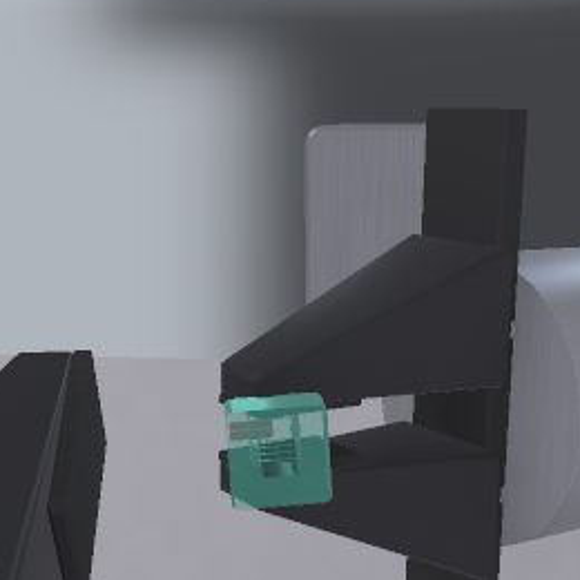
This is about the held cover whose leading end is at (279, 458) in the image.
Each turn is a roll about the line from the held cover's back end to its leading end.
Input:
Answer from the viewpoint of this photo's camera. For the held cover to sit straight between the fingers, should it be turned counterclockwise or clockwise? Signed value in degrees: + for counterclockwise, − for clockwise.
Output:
-5.2
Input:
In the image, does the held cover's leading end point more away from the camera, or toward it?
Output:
Toward
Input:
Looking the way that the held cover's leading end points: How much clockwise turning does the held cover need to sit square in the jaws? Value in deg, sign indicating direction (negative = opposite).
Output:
-5.2
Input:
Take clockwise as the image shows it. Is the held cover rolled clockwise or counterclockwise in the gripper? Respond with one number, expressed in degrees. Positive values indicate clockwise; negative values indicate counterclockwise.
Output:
-5.2
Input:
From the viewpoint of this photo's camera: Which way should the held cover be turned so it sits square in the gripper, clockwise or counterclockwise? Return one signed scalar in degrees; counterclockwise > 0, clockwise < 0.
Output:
-5.2
